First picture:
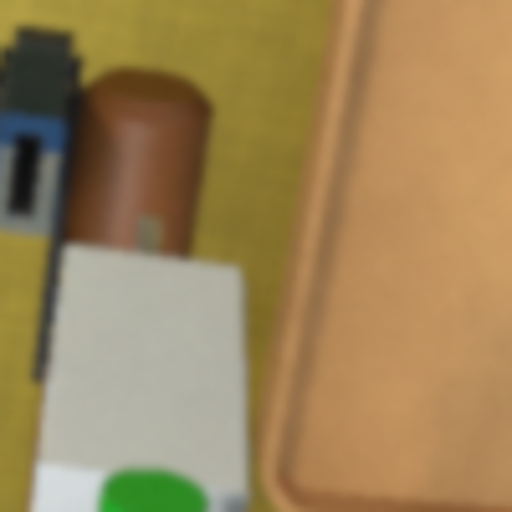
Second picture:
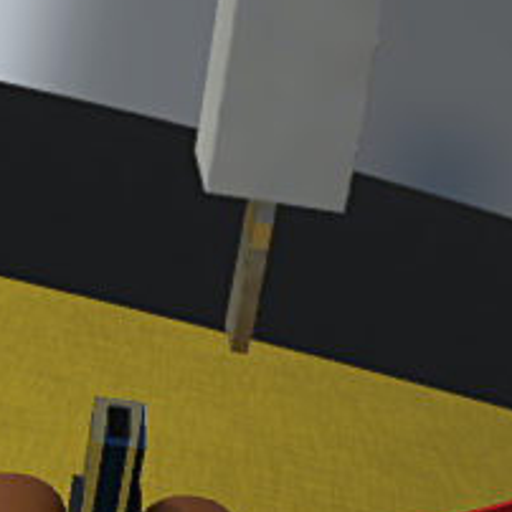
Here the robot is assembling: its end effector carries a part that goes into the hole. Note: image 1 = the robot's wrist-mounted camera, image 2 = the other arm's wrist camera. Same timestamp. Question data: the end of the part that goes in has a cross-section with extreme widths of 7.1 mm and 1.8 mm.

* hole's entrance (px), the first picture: (24, 175)
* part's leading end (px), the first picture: (144, 254)
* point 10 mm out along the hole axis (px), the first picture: (18, 222)
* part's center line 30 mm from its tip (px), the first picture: (135, 429)
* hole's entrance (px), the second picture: (119, 421)
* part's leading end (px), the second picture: (236, 340)
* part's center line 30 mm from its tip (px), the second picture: (287, 57)
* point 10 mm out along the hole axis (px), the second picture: (132, 337)
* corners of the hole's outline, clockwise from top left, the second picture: (109, 404), (129, 406), (129, 439), (108, 436)
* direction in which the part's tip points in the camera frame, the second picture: [-0.11, 0.87, 0.48]
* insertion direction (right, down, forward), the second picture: [-0.12, 0.87, 0.48]
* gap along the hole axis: 11.5 mm
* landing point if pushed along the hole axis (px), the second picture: (216, 437)
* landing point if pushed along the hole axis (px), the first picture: (146, 199)
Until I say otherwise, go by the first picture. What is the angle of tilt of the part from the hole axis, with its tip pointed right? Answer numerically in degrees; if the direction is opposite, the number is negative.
0
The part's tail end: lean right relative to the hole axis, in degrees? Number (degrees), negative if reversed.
0
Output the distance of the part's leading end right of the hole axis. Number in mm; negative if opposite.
10.6
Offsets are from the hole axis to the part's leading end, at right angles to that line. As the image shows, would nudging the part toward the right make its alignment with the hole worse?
Yes
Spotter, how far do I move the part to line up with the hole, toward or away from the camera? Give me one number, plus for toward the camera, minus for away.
+1.2 mm
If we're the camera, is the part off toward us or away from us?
away from us
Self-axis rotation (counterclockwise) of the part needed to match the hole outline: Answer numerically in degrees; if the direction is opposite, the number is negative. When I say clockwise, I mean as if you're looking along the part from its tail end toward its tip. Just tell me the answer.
0
